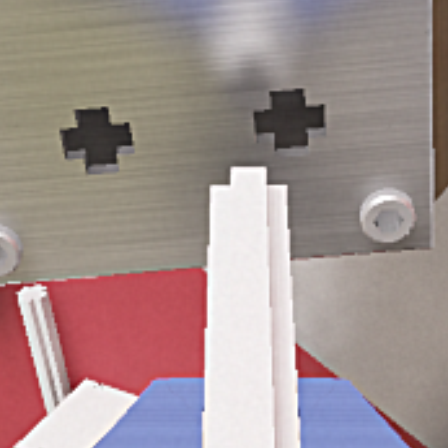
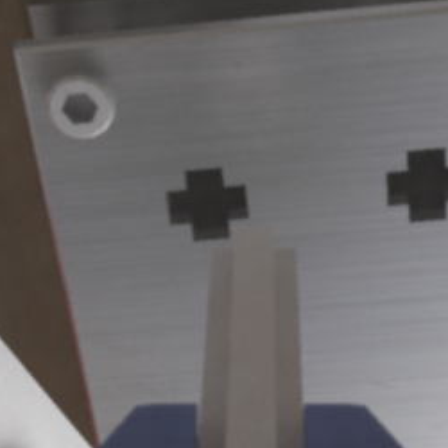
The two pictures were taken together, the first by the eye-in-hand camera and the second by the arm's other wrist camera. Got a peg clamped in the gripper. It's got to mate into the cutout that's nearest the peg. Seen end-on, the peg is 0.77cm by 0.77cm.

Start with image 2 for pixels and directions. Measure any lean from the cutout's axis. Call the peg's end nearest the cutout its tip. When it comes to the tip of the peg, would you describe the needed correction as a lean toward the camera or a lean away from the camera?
Toward
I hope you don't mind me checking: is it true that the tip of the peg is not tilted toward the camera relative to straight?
Yes
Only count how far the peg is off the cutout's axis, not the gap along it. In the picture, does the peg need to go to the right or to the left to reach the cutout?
It needs to go to the left.
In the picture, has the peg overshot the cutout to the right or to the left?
It has overshot to the right.
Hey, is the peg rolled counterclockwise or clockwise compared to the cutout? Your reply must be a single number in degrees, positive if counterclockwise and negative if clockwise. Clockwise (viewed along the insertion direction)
-6
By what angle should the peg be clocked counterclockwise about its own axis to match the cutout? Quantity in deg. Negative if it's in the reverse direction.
+6
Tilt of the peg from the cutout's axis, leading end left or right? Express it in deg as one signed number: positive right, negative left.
+1
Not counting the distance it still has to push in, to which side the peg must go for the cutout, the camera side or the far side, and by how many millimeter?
To the far side, 1.9 mm.
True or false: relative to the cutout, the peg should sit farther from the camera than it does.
True
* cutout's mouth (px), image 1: (289, 123)
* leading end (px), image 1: (248, 200)
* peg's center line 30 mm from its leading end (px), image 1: (250, 392)
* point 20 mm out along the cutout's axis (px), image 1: (294, 211)
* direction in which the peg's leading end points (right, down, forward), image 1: [-0.01, -0.67, 0.74]
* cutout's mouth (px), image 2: (207, 205)
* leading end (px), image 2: (254, 265)
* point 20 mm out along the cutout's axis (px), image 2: (202, 315)
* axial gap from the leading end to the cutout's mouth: 1.44 cm
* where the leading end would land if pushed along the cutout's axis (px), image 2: (253, 189)
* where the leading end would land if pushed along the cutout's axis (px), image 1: (248, 138)
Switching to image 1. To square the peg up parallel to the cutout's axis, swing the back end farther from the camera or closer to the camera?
closer
